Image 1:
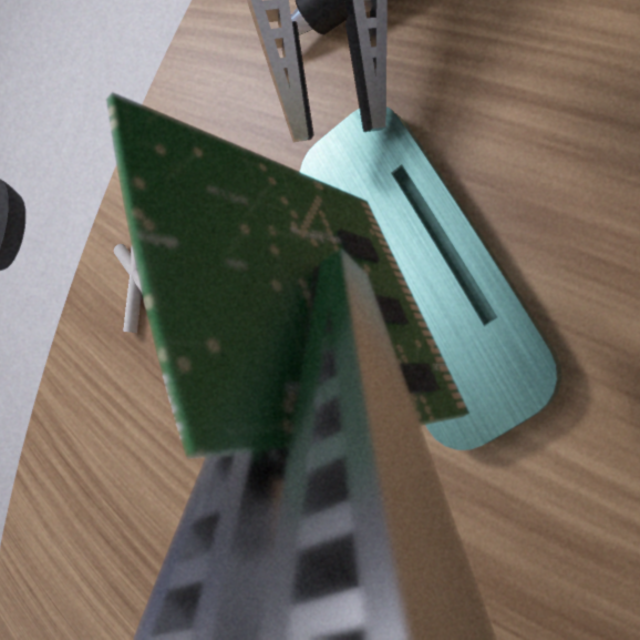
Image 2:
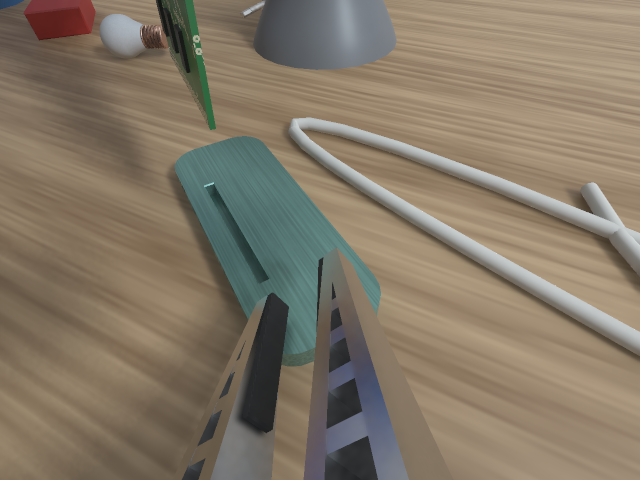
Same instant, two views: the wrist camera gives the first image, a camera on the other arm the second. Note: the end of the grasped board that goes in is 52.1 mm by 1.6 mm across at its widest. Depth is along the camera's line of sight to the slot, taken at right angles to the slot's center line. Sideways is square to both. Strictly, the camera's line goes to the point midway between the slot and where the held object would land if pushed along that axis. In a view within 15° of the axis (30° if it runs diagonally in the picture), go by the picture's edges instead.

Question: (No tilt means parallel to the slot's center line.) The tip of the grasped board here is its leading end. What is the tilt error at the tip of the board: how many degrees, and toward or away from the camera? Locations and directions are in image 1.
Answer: 4° toward the camera

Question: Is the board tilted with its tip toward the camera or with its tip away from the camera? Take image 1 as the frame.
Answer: It's tilted 4° with its tip toward the camera.

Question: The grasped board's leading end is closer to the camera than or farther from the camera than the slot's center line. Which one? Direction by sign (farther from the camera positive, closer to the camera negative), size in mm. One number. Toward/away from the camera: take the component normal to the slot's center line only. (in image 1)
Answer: -17.4

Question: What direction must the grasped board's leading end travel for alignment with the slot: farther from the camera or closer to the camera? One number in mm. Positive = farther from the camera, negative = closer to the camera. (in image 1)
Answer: 17.4

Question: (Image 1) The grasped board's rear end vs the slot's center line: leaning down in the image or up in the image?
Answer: down

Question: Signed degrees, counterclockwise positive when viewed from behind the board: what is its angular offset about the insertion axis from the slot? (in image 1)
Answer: -3

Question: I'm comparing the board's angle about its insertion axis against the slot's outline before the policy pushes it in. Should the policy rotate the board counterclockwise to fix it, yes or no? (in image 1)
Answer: Yes.

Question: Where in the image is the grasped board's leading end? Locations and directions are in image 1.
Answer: [412, 301]

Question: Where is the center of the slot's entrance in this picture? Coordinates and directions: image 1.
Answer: [441, 240]

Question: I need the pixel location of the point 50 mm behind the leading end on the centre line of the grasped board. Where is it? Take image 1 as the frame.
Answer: [238, 266]

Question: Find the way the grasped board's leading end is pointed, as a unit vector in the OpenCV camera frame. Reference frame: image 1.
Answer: [0.57, 0.22, 0.80]

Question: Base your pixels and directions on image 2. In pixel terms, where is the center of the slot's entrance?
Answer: [233, 226]

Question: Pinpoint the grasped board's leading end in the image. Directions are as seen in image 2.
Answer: [190, 88]

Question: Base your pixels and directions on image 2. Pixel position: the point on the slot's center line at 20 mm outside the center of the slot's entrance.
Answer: [219, 181]

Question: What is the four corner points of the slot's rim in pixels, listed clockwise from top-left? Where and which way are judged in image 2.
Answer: [204, 186], [213, 183], [269, 277], [258, 282]

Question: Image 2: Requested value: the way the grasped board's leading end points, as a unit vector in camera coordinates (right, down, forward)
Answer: [-0.06, 0.67, 0.74]

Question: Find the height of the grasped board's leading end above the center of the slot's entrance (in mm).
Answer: 39.6 mm

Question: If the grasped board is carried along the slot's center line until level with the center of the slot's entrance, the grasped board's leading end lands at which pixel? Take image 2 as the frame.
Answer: [220, 186]

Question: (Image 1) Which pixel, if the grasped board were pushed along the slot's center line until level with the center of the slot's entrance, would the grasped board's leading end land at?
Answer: [473, 316]
